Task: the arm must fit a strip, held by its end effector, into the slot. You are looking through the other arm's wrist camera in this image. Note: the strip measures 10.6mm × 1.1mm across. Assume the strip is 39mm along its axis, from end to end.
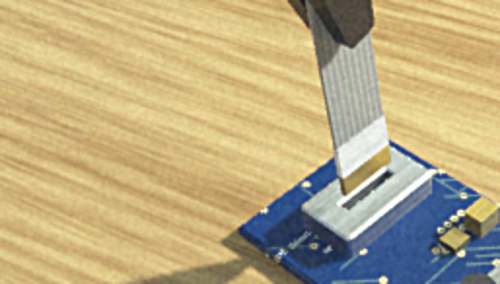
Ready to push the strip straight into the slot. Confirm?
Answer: No. Tilt the strip's top 4° right and 3° closer to the camera, pivoting on its tip. Move the strip 5.2 mm farther from the camera. Then guide it straight in.
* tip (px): (367, 178)
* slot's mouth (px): (367, 188)
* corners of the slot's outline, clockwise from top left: (339, 203), (385, 168), (393, 173), (347, 209)
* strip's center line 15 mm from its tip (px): (354, 106)
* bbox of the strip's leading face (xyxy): [341, 159, 391, 197]
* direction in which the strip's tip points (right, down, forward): [0.13, 0.80, 0.58]
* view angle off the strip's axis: 49°
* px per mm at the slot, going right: 5.8
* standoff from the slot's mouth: 7.6 mm
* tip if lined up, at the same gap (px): (364, 156)
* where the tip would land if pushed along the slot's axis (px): (369, 210)
